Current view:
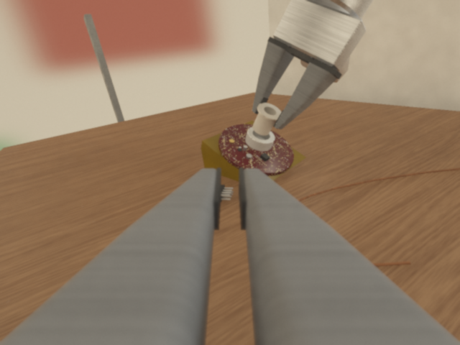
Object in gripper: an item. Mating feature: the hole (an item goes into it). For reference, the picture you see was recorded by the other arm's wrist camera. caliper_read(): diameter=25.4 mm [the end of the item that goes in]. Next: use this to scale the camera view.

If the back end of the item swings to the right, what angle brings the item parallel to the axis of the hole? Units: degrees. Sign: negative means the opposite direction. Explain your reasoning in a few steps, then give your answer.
Leading end at [261, 129]
30 mm back along its center line: [269, 112]
If it were straight, that would be at [267, 110]
The difference has a component of 2.5 px to the right
At about 0.76 px/mm, that's 2.5 / 0.76 = 3.3 mm
Its back end leans asin(3.3 / 30) = 6° that way, so its leading end points to the left
Answer: -6
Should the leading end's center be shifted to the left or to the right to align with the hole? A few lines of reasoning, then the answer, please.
Leading end at [261, 129], hole at [261, 134]
Gap along the axis ≈ 4.8 mm
Pushed straight in, it lands at [260, 132]
Its miss has a component of 1.9 px to the left
Scale that way ≈ 0.71 px/mm
Offset = 1.9 / 0.71 = 2.7 mm
Answer: Right
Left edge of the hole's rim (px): [252, 131]
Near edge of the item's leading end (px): [259, 134]
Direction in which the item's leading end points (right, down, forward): [-0.28, 0.62, 0.73]
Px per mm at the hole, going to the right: 0.7
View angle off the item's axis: 55 degrees
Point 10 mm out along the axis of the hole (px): [263, 128]
